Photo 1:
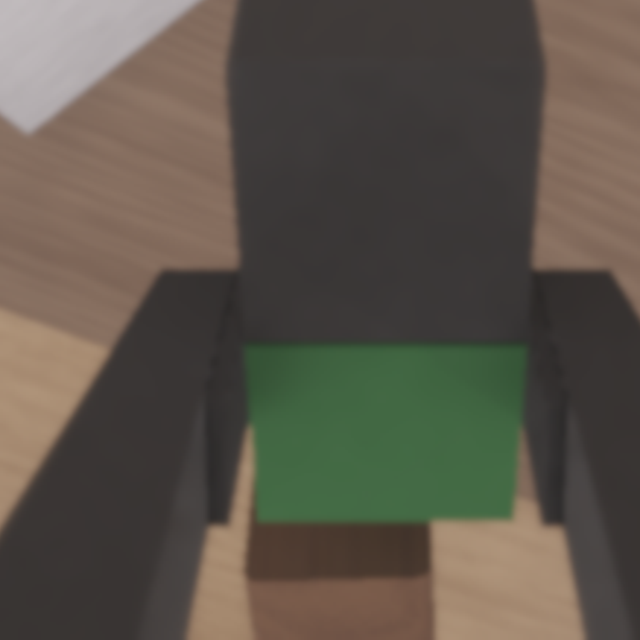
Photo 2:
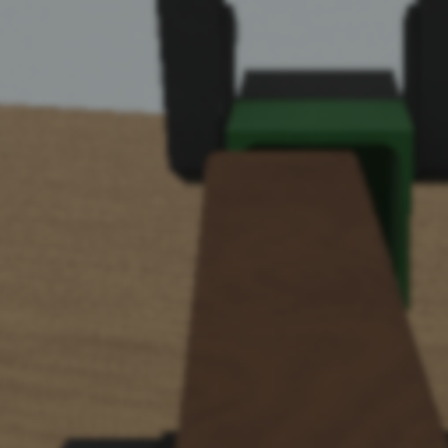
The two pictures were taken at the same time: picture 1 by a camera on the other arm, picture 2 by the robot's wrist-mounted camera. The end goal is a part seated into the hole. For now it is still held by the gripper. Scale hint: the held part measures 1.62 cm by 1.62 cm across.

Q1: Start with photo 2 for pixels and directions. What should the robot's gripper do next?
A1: Tilt the part's tail end 2° left, pivoting on its tip. Shift the part 4.1 mm right and 1.7 mm down in the image. Then push it straight in.
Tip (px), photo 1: (339, 497)
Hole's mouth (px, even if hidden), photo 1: (385, 417)
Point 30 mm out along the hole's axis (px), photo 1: (385, 627)
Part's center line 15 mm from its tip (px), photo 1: (349, 601)
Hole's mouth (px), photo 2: (319, 221)
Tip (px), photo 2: (282, 225)
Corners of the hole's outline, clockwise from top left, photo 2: (239, 142), (400, 142), (398, 298), (240, 298)
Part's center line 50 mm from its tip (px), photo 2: (296, 389)
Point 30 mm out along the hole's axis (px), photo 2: (321, 300)
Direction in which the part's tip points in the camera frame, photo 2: [-0.08, -0.14, 0.99]
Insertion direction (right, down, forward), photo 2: [-0.03, -0.14, 0.99]
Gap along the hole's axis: 8.5 mm
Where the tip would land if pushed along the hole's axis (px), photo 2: (283, 206)
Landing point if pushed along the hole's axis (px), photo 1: (338, 433)
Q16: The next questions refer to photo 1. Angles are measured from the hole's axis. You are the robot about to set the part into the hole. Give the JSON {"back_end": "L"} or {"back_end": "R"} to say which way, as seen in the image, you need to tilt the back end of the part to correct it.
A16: {"back_end": "L"}
